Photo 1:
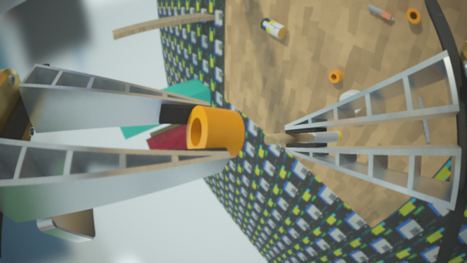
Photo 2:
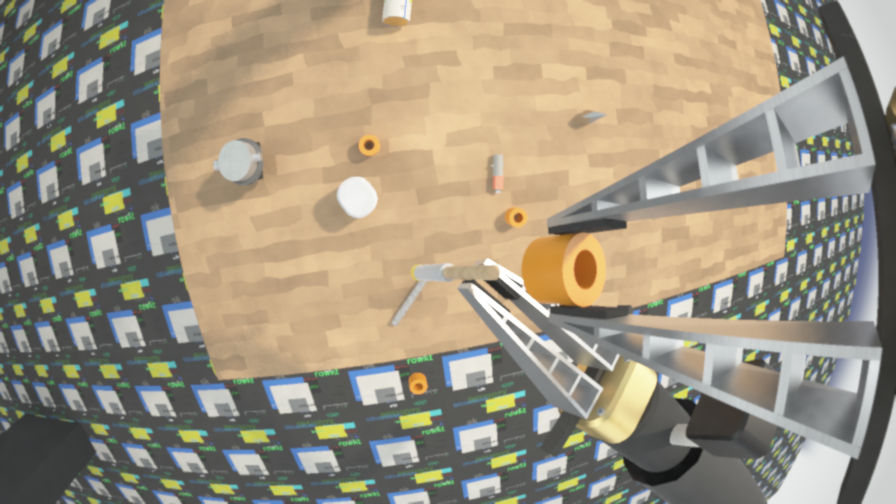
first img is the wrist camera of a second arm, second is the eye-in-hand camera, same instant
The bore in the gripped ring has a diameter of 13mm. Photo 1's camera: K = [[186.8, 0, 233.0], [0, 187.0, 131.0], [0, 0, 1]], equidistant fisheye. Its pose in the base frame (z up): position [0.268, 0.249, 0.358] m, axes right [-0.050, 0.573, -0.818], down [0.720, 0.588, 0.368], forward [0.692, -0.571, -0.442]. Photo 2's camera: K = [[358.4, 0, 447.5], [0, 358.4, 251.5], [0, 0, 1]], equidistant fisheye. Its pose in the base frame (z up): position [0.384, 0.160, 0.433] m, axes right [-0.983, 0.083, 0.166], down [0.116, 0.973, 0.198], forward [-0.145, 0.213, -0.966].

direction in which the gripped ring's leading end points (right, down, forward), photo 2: [-0.52, 0.05, 0.85]
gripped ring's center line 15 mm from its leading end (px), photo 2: (577, 269)
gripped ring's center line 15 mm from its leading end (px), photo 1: (202, 132)
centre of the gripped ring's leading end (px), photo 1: (230, 134)
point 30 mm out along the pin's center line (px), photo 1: (221, 140)
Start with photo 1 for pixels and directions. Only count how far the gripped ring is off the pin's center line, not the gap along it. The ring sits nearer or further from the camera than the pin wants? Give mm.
Nearer, 3 mm.
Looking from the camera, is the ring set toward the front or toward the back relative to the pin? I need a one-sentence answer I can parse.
It is set toward the front.
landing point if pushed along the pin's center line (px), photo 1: (270, 134)
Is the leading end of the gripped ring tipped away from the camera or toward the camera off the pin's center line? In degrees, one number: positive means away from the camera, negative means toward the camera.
5
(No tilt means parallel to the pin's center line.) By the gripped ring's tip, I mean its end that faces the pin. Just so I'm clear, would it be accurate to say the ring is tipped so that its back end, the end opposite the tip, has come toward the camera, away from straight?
Yes
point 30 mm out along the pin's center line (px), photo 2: (541, 271)
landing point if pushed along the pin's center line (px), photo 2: (502, 271)
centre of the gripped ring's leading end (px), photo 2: (544, 270)
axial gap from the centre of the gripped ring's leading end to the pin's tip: 27 mm
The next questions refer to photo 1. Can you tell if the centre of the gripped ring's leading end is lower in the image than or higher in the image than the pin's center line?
higher
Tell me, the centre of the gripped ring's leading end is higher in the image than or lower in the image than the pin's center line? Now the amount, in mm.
higher, 3 mm
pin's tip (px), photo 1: (267, 139)
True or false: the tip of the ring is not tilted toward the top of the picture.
True
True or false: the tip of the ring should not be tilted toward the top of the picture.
False
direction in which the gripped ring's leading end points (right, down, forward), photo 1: [0.82, 0.06, 0.57]
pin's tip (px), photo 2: (494, 272)
